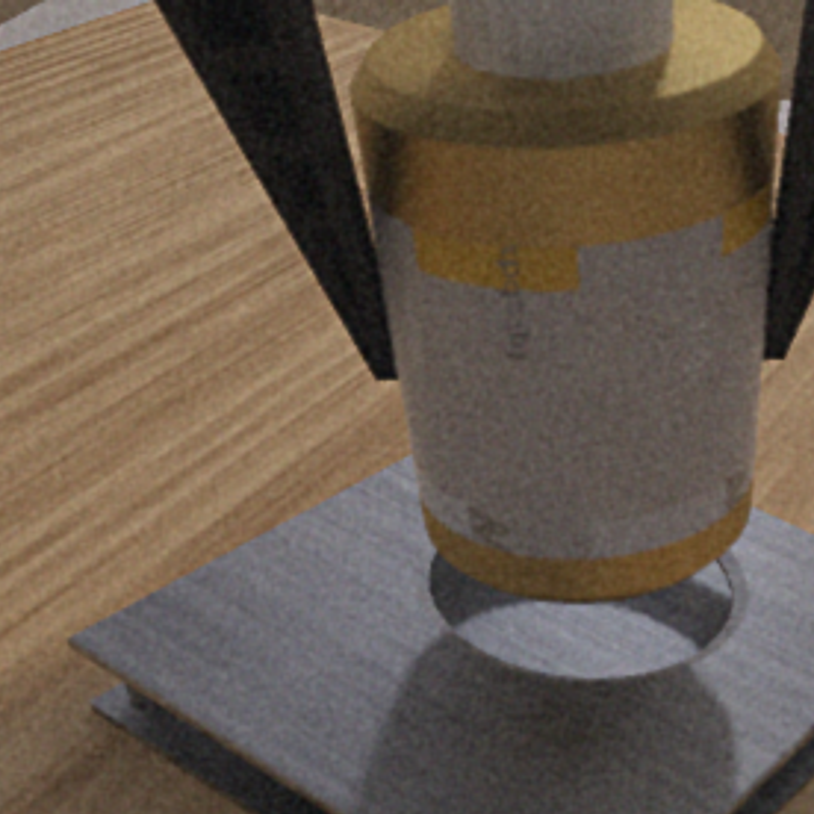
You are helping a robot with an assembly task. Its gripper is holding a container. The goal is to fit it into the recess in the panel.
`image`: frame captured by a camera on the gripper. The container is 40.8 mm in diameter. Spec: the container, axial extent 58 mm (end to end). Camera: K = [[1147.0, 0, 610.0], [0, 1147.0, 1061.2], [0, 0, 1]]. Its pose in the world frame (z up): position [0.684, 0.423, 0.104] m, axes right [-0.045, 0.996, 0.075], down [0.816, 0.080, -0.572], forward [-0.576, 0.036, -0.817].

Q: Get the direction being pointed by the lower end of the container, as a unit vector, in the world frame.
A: [-0.01, 0.11, -0.99]
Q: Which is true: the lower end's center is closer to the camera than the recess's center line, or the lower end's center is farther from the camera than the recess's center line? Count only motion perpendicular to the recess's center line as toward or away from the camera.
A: Closer
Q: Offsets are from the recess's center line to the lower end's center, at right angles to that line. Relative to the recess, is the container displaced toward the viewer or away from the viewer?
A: Toward the viewer
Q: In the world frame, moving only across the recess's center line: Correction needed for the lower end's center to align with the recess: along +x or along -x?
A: -x
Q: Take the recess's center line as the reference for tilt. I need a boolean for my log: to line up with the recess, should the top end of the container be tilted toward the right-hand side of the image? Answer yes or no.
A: yes
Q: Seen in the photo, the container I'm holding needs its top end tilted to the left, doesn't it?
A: No
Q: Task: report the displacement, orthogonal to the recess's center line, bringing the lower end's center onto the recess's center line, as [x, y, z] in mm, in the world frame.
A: [-8.0, -0.4, 0.0]
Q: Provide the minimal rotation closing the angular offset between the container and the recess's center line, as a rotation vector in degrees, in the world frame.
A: [-6, 0, 0]
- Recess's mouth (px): (582, 577)
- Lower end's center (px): (587, 518)
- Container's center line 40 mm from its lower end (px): (567, 123)
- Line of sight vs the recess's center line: 58°
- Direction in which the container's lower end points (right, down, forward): [0.03, 0.57, 0.82]
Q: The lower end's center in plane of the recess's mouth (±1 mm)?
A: No
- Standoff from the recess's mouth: 13.1 mm
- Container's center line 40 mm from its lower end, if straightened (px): (612, 124)
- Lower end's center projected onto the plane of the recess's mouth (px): (582, 611)
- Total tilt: 6°
